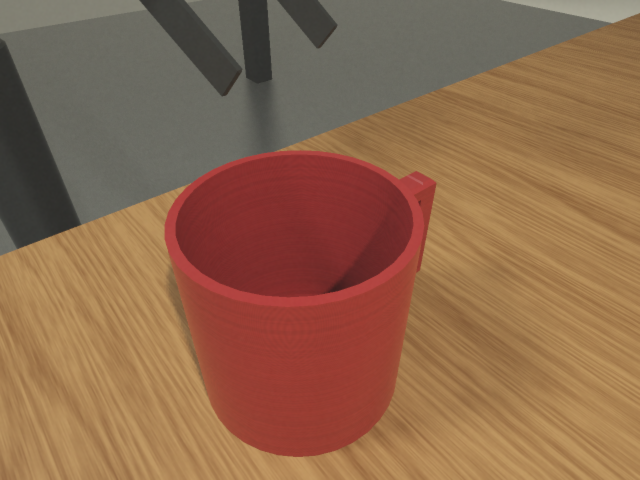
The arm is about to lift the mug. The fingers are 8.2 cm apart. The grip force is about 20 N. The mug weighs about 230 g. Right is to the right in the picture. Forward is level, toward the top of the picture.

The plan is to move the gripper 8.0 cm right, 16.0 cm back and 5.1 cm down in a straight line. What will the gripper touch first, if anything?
The mug
